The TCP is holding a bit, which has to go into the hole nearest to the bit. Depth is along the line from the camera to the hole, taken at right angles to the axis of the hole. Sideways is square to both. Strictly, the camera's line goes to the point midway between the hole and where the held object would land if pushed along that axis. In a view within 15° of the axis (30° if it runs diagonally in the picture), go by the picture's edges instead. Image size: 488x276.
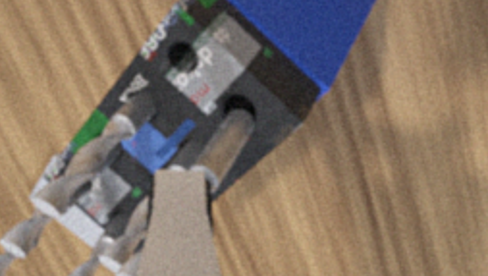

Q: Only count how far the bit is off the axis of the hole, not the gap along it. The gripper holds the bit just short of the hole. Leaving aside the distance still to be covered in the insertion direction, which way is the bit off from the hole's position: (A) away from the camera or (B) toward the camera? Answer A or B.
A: A

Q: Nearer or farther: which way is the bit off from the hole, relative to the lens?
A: Farther

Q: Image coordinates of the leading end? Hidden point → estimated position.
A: [241, 121]

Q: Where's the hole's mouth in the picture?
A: [238, 111]

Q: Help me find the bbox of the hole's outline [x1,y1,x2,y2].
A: [222, 96, 253, 126]

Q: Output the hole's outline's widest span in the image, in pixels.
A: 33 px

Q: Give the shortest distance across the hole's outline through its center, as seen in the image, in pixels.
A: 28 px

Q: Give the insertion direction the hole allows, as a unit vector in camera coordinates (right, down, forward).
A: [0.39, -0.57, 0.72]

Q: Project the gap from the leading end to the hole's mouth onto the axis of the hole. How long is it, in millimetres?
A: 1.2 mm

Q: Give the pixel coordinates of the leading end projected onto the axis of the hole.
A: [236, 113]

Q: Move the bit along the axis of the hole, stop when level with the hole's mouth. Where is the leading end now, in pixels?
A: [242, 119]
